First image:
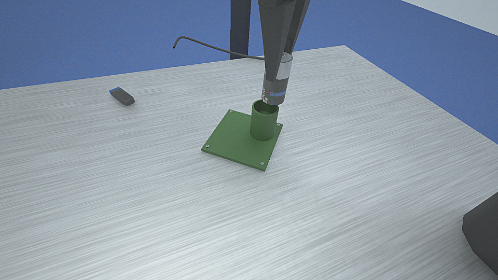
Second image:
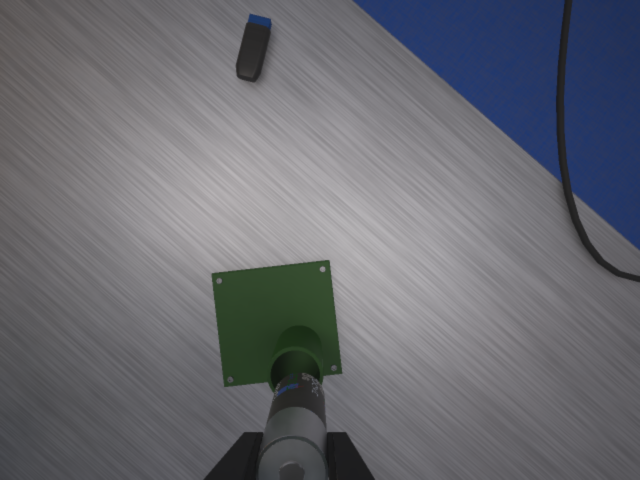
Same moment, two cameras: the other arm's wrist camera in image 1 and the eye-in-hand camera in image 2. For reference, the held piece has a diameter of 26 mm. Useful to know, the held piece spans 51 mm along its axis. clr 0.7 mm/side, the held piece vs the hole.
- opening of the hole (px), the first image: [265, 106]
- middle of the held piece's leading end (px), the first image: [272, 98]
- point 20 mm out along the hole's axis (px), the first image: [267, 92]
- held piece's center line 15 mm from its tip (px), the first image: [274, 86]
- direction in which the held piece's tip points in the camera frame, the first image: [-0.07, 0.71, 0.70]
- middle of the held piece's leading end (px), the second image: [299, 397]
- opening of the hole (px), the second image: [295, 375]
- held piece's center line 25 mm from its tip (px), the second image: [296, 428]
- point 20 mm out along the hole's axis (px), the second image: [292, 393]
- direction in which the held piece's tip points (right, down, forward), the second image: [0.00, 0.00, 1.00]
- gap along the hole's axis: 12.3 mm
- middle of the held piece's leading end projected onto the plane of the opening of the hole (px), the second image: [300, 385]
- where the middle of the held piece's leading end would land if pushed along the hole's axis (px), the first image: [271, 107]

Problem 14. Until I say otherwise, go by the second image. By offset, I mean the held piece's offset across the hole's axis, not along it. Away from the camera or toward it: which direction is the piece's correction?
Toward the camera.

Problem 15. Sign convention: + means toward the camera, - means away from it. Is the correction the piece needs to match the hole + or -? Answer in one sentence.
The correction is +.

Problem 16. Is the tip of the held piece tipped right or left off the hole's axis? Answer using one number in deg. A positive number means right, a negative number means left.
0
